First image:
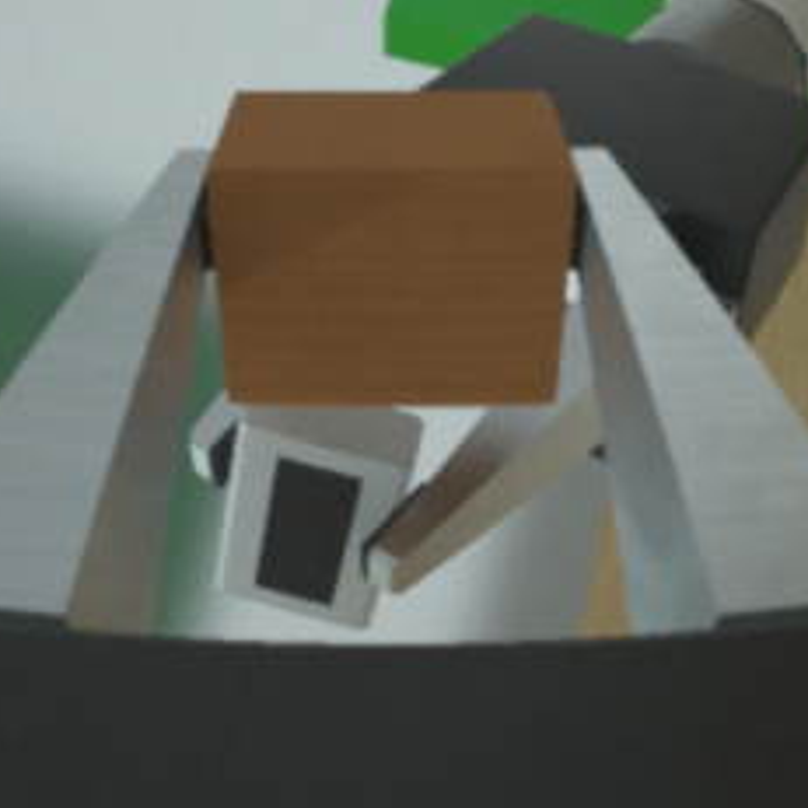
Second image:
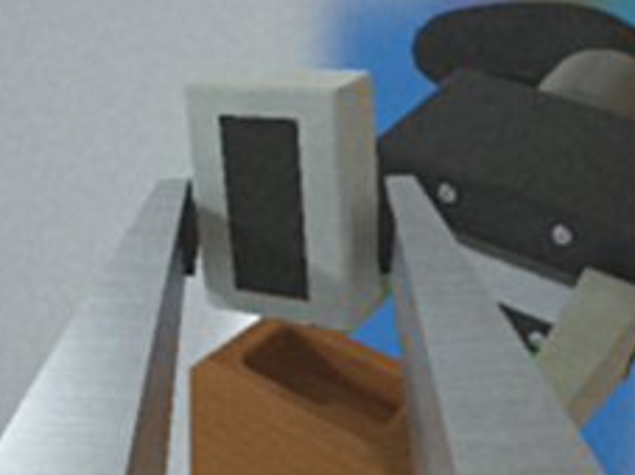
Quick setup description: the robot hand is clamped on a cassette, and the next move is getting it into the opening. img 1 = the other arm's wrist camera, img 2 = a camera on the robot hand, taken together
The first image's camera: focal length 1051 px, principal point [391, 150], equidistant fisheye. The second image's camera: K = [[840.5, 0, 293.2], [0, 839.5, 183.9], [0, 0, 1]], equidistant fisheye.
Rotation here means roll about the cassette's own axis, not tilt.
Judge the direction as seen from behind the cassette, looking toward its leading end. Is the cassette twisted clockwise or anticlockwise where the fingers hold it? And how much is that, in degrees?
27° clockwise
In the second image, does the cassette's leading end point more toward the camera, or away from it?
away
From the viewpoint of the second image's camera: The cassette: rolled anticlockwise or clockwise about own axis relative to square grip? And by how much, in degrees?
27° clockwise
